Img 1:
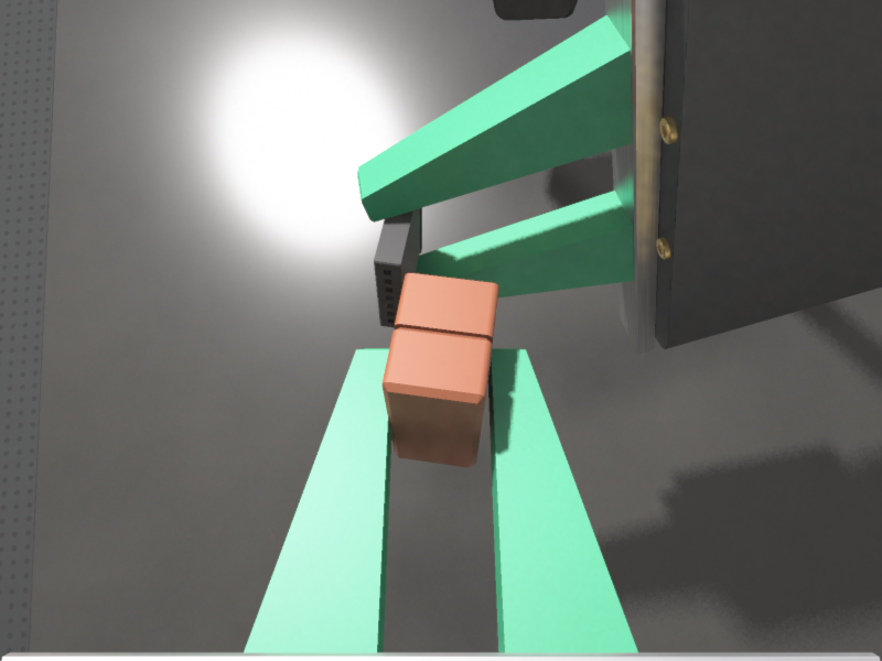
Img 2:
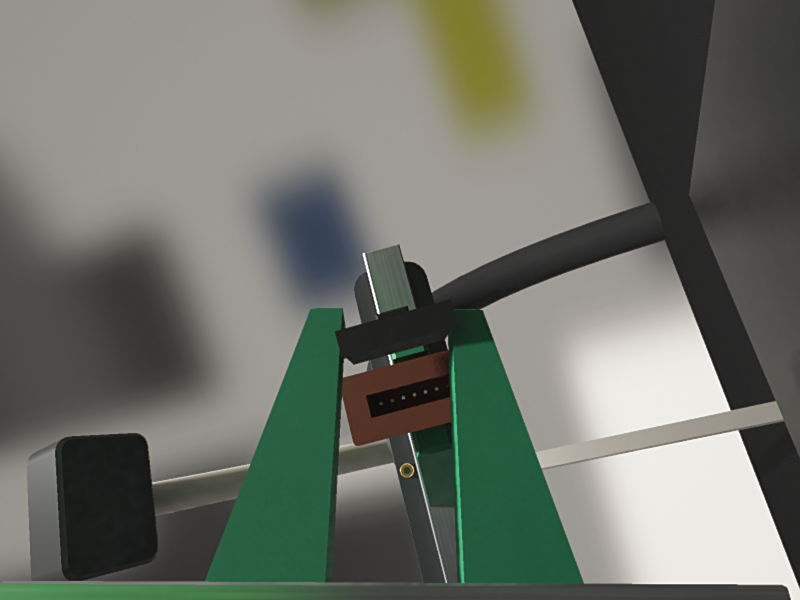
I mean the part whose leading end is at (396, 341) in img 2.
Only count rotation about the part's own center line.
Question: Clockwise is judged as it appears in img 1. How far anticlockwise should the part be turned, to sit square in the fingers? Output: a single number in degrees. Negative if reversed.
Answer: 16.1

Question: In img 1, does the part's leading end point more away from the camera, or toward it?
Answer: Toward

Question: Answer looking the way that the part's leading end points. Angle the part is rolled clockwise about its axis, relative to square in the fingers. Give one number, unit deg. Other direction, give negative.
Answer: -16.1

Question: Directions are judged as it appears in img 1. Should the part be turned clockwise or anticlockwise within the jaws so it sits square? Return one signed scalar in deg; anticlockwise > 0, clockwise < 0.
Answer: 16.1
